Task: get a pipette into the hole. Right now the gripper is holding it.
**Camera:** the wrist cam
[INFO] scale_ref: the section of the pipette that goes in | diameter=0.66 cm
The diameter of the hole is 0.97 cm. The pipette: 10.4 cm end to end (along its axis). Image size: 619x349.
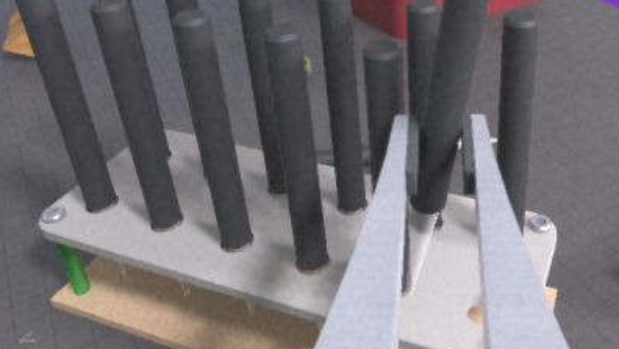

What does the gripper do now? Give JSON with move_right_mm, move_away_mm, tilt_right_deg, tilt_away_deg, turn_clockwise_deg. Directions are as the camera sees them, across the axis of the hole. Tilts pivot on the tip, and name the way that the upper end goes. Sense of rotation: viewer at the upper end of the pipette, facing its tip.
{"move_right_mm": 19.3, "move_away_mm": -0.4, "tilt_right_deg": -9, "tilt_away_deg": 2, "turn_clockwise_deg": 0}
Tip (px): x=408, y=294
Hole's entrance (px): x=484, y=309
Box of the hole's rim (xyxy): [465, 294, 502, 325]
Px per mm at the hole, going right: 3.9
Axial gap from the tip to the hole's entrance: 5.0 mm
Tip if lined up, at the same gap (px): x=484, y=295
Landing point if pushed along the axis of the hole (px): x=409, y=307
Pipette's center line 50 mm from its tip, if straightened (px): x=402, y=132
